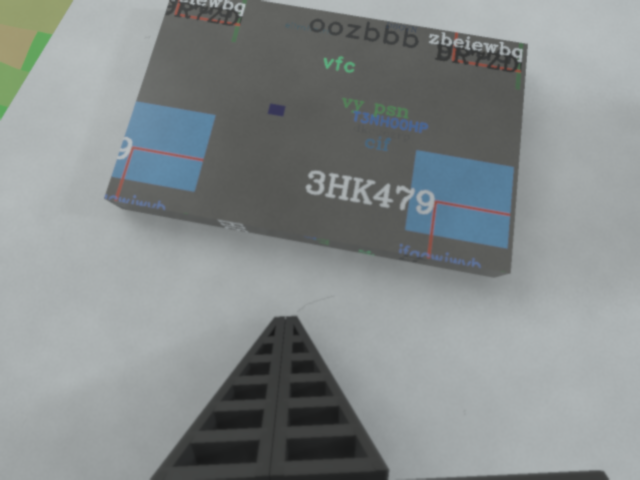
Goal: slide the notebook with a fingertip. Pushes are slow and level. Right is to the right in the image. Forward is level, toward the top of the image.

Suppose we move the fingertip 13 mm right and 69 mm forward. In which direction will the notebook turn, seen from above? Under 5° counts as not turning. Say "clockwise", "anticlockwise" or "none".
none
